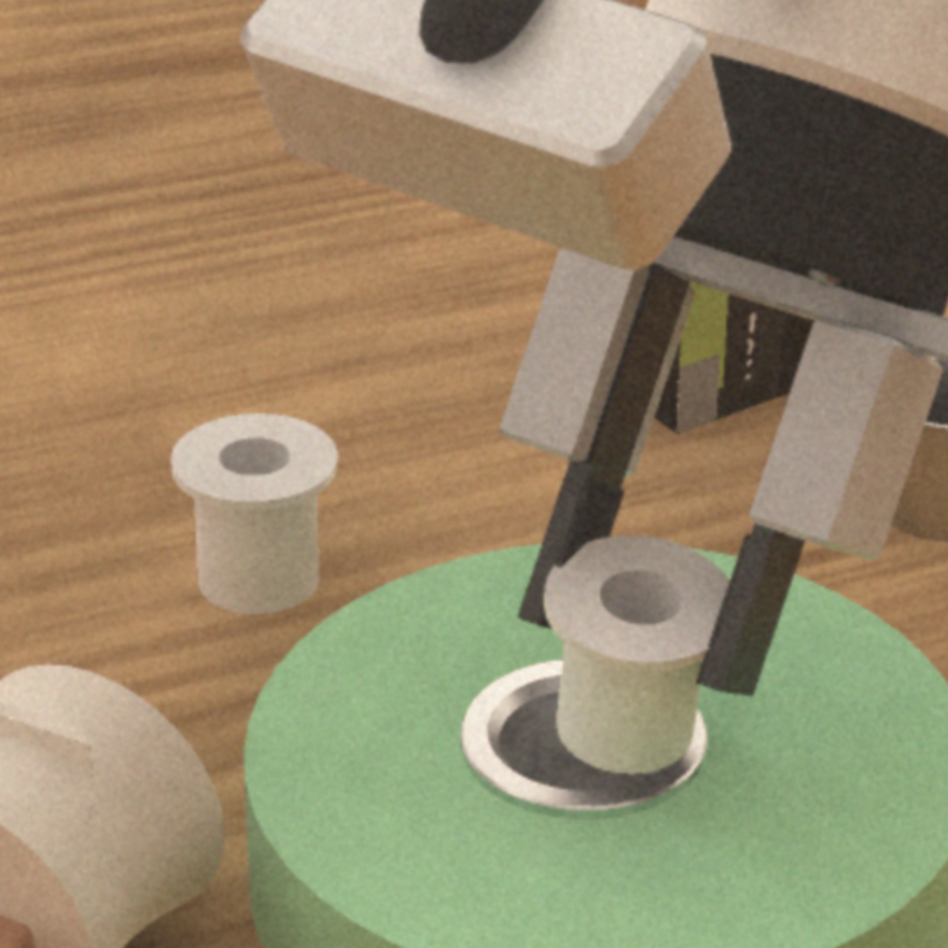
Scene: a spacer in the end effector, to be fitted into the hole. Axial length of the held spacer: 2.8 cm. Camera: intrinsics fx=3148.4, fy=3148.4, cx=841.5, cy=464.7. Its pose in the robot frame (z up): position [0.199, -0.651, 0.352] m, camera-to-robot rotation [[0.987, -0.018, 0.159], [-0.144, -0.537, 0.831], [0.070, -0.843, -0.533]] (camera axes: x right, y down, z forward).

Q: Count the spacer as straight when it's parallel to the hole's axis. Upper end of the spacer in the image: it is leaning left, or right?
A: right
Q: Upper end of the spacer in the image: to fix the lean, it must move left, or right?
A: left
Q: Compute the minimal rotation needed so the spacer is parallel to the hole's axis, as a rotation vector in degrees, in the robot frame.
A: [-6, -3, 0]
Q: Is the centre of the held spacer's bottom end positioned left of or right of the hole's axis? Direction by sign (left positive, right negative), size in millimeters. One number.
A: -6.8
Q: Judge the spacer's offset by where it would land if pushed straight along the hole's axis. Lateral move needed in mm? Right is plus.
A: -6.8 mm
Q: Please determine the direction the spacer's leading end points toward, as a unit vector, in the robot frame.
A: [-0.05, 0.11, -0.99]
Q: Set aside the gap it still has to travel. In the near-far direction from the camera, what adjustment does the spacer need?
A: Move it farther from the camera.
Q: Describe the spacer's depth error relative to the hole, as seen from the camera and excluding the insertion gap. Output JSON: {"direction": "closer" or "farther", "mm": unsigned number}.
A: {"direction": "closer", "mm": 3.8}
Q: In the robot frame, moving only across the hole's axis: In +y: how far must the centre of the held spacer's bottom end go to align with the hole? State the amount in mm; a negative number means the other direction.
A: +4.5
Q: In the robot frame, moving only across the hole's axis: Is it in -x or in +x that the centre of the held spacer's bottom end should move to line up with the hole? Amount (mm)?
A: 6.4 mm -x
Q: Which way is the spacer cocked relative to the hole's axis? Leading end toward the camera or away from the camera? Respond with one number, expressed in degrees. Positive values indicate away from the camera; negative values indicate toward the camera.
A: +6
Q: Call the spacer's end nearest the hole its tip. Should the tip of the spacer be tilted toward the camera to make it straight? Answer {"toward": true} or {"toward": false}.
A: {"toward": true}
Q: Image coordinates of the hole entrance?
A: (584, 730)
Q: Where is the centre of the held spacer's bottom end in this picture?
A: (625, 725)
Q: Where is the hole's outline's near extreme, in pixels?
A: (582, 783)
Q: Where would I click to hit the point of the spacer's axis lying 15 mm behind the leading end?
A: (633, 658)
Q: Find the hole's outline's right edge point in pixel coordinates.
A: (669, 733)
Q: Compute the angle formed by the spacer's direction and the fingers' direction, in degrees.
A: 39
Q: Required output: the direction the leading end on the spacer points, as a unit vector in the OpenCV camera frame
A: [-0.13, 0.78, 0.61]
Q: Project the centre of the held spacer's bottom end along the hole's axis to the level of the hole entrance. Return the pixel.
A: (624, 745)
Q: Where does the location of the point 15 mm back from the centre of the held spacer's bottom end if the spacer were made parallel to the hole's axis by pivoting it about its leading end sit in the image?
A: (628, 652)
